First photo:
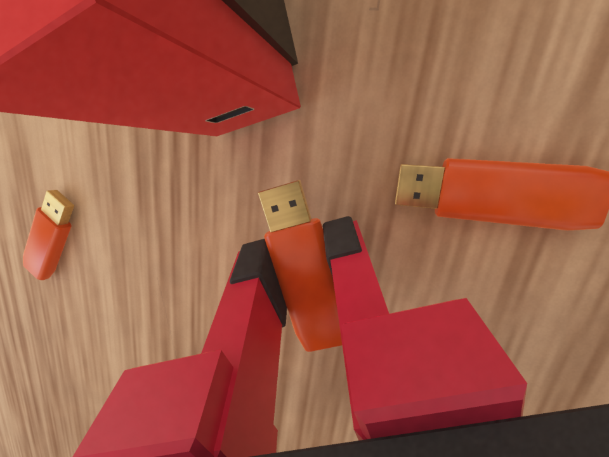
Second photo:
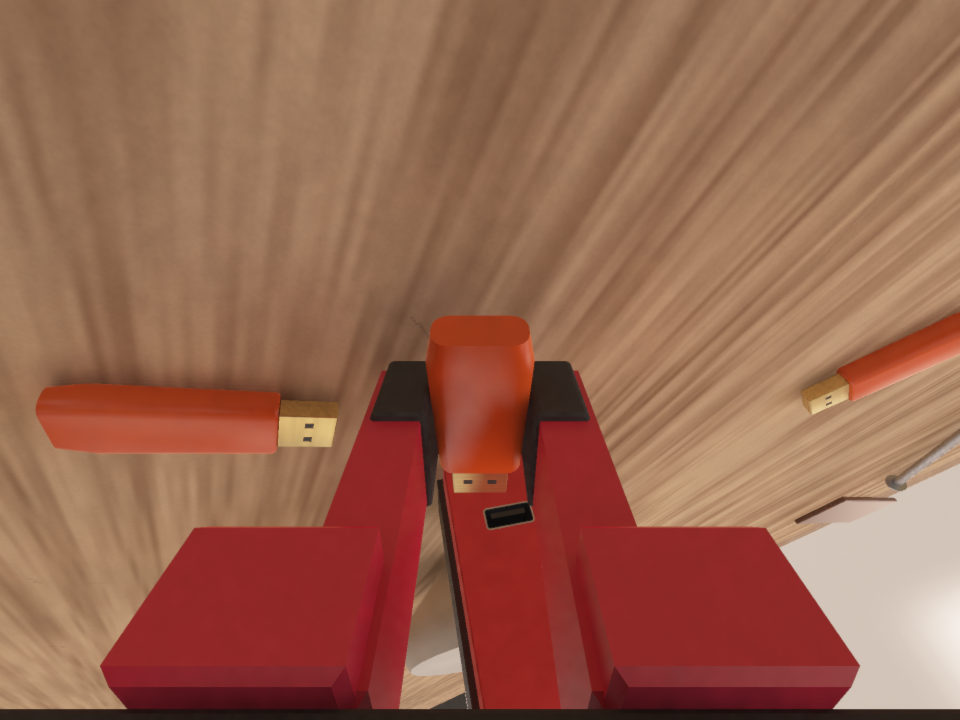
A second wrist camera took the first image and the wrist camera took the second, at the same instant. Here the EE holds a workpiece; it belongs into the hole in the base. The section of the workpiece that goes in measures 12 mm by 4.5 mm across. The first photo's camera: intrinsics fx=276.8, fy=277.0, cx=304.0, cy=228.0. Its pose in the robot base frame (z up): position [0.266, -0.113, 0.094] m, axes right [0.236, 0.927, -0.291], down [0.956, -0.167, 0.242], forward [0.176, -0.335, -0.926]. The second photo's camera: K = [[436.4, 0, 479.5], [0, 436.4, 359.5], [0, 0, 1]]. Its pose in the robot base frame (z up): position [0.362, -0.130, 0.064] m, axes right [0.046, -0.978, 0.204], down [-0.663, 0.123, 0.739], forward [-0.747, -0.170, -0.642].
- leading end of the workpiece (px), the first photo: (279, 185)
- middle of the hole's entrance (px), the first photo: (229, 114)
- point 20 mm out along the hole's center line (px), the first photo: (249, 185)
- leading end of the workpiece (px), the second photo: (479, 484)
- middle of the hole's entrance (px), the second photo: (508, 515)
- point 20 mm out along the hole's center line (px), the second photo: (516, 482)
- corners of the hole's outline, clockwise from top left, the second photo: (484, 510), (528, 501), (533, 520), (488, 529)
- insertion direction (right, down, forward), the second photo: [-0.05, 0.66, 0.75]
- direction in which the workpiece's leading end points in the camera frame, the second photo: [0.00, 0.66, 0.75]
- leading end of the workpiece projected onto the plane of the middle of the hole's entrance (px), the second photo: (476, 520)
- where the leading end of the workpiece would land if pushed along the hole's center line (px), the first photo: (258, 104)
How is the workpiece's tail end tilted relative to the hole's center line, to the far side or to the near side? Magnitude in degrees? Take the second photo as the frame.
1 degree to the near side
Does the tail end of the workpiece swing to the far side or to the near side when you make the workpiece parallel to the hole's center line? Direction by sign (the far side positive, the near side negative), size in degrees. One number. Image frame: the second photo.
1
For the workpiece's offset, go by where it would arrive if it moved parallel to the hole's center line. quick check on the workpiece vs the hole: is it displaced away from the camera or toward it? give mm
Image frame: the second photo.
toward the camera, 3.4 mm
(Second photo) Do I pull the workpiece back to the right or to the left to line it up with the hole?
right
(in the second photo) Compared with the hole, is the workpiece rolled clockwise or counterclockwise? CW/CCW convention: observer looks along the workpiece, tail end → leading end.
clockwise
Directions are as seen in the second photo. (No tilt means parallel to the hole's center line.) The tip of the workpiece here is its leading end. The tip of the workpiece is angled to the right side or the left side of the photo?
It is angled to the right side.
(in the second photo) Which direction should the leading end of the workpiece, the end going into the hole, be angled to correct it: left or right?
left
